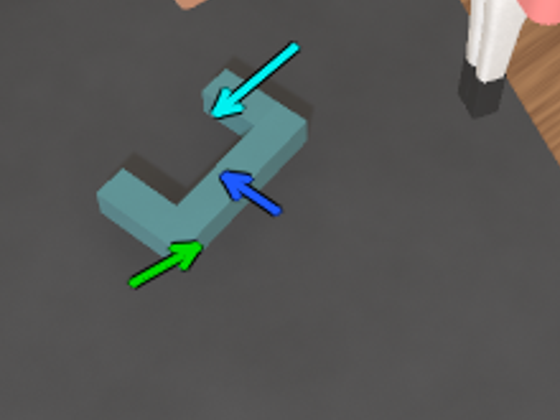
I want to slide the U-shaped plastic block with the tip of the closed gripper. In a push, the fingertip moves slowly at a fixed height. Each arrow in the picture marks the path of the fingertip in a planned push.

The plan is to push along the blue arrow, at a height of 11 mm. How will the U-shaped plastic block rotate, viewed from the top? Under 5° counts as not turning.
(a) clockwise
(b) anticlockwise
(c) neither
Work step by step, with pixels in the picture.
The push goes from [276, 211] to [225, 176].
In the picture, it goes mostly left.
The center of mass is at [214, 172].
The push's line passes through the center of mass.
Pushing left, through the center of mass, slides it with almost no turn.
Answer: c
